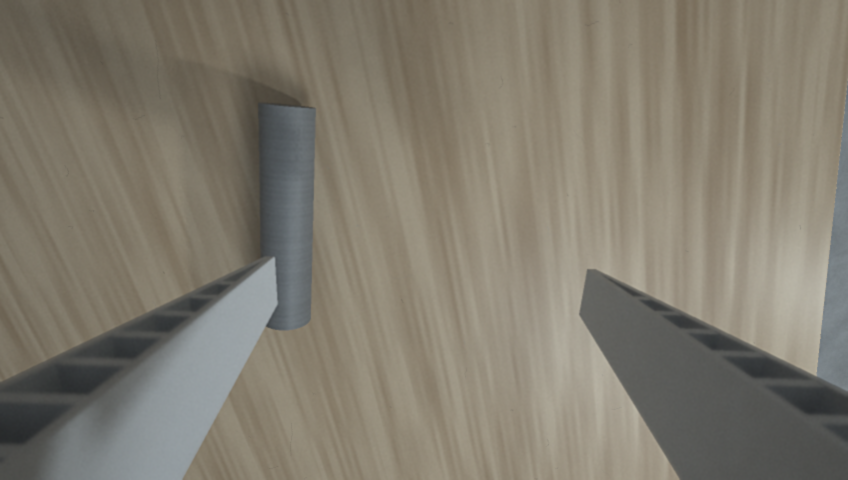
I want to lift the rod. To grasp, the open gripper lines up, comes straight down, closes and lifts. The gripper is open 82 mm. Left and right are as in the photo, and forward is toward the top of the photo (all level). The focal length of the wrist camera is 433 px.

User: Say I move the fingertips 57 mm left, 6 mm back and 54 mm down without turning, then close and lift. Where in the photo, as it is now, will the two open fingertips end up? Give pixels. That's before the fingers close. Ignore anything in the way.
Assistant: (172, 240) and (386, 248)

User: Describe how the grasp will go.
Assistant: It's held firmly, and lifts cleanly.
